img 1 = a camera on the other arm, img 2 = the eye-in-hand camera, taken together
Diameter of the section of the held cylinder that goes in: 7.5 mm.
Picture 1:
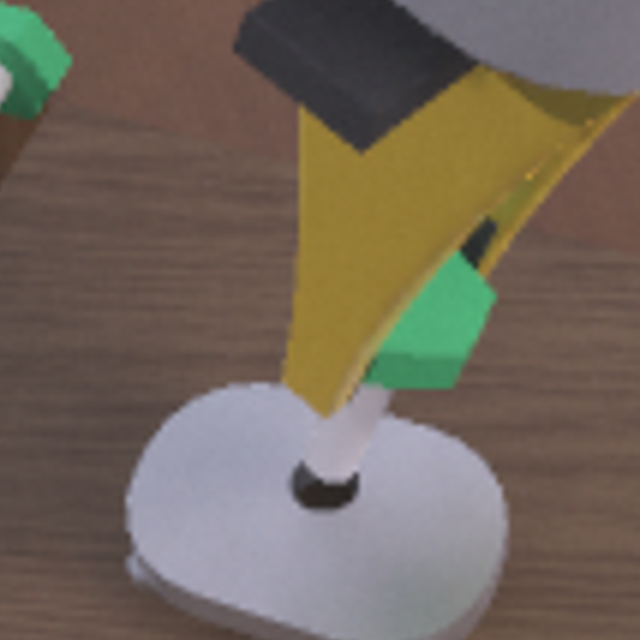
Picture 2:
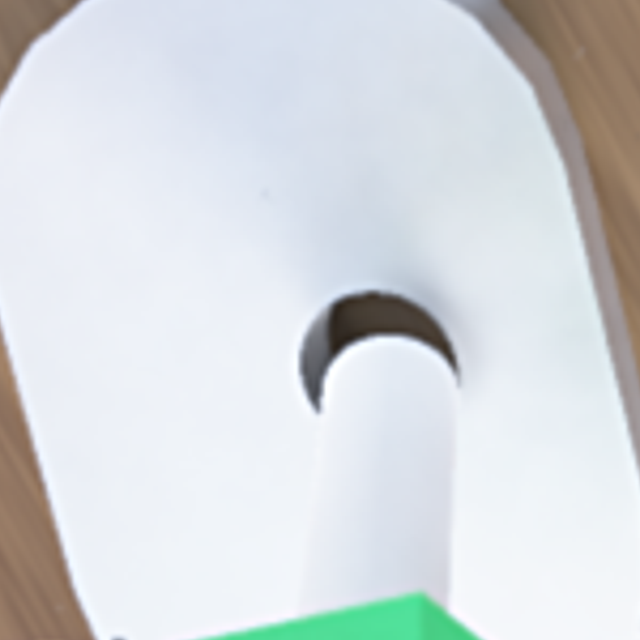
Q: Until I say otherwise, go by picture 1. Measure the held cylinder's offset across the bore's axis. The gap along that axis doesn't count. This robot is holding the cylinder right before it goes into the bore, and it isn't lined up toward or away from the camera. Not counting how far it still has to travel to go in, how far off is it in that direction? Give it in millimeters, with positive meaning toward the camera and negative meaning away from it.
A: -1.3 mm
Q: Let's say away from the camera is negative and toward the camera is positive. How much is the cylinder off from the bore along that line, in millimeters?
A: -1.3 mm
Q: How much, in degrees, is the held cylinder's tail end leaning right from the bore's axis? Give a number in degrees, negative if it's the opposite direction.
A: 18
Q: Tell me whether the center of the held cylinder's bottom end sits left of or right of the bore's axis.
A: right
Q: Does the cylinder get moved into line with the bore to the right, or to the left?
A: left
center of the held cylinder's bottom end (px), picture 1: (330, 459)
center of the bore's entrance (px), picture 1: (324, 483)
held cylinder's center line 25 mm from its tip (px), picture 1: (382, 350)
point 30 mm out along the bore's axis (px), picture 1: (314, 350)
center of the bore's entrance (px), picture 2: (378, 369)
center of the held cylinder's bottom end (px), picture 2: (391, 393)
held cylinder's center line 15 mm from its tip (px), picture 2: (377, 565)
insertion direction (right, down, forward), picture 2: [0.21, -0.19, 0.96]
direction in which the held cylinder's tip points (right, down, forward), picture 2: [0.01, -0.42, 0.91]
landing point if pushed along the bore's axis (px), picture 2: (406, 370)
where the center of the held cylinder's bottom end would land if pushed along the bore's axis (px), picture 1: (331, 474)
